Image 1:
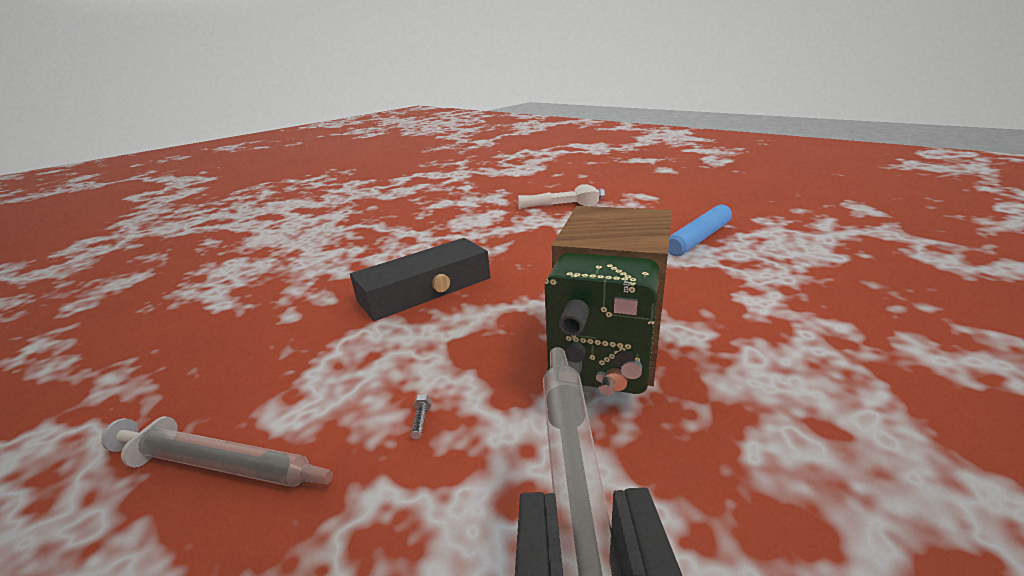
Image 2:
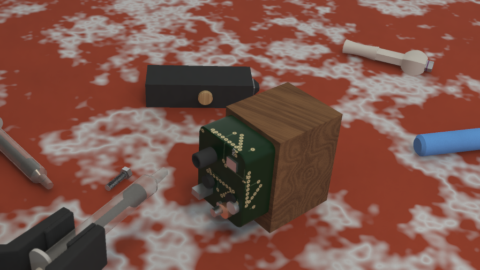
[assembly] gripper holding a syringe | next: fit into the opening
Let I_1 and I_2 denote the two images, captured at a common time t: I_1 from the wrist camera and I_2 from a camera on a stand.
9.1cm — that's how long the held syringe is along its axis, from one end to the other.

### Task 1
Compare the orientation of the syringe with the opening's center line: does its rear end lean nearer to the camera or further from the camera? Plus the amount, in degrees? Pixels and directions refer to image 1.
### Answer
Nearer, 7 degrees
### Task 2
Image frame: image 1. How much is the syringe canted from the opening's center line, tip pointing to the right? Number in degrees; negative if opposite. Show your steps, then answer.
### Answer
Tip at [557, 353]
50 mm back along its center line: [581, 512]
If it were straight, that would be at [495, 507]
The difference has a component of 81.2 px to the right
At about 5.42 px/mm, that's 81.2 / 5.42 = 15.0 mm
Its rear end leans asin(15.0 / 50) = 17° that way, so its tip points to the left
Answer: -17
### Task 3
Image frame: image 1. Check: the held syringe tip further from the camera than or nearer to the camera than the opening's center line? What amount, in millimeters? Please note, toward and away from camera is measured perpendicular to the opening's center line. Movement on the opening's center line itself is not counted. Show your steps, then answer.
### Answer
Image 1: tip at [557, 353], opening at [570, 325]
Image 2: tip at [164, 171], opening at [196, 161]
Let g be the gap along the axis, d the offset away from image 1's camera, and s the offset to the right in image 1
s ≈ -0.7 mm
In image 1 it looks 8.6 mm out along the axis: 0.58 g + 0.81 d = 8.6
In image 2 it looks 15.2 mm out along the axis: 0.87 g + 0.43 d - 0.23 s = 15.2
Solving: g = 18.6 mm, d = -2.7 mm
Answer: Nearer, 2.7 mm
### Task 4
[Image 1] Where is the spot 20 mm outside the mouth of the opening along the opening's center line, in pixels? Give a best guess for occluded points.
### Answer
[555, 364]
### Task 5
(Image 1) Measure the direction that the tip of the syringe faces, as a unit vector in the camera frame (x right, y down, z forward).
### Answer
[0.00, -0.46, 0.89]
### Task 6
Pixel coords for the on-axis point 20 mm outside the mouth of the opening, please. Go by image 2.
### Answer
[162, 176]
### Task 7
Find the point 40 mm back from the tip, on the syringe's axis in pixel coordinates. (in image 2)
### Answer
[107, 218]
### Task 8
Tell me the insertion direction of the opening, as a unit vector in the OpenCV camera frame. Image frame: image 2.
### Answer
[0.76, -0.33, 0.56]
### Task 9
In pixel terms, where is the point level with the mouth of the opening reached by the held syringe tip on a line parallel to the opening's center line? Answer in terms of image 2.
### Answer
[196, 157]
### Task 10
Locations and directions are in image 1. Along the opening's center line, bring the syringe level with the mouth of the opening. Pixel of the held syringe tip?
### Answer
[571, 318]
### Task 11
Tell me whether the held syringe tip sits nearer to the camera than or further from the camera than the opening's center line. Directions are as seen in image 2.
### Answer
Nearer
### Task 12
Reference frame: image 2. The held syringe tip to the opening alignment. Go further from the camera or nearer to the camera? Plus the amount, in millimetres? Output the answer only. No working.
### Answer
Further, 2.0 mm
